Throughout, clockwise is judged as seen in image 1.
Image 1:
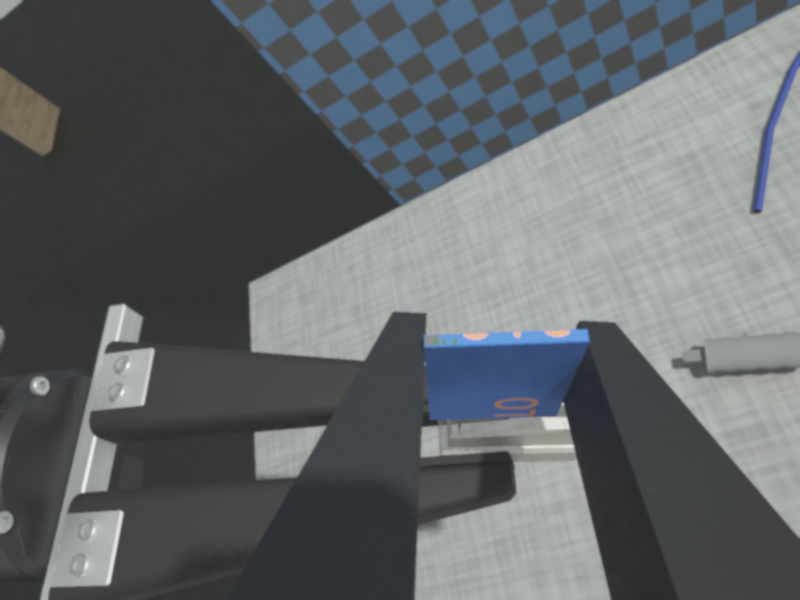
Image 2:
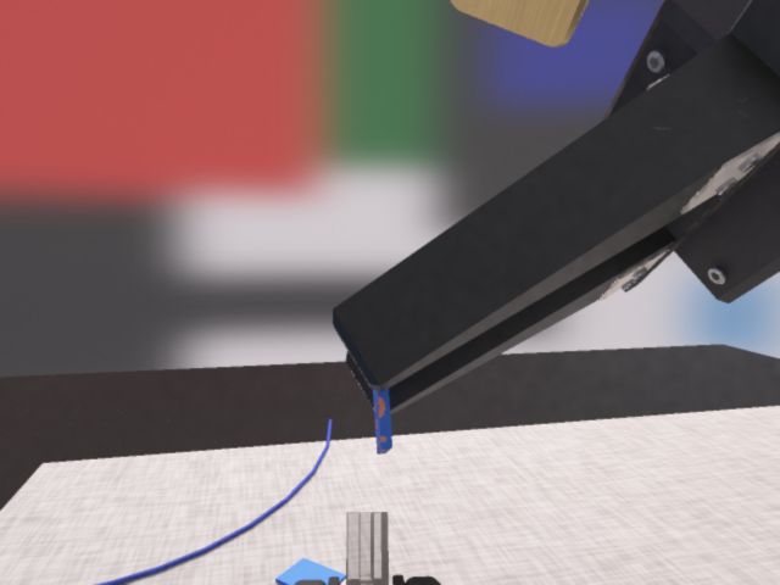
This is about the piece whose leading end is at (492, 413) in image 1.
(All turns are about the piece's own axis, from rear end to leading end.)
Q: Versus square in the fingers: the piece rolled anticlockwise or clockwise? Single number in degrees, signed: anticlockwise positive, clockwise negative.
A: +4

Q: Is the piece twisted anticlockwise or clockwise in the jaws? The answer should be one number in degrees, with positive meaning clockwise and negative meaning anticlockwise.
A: -4
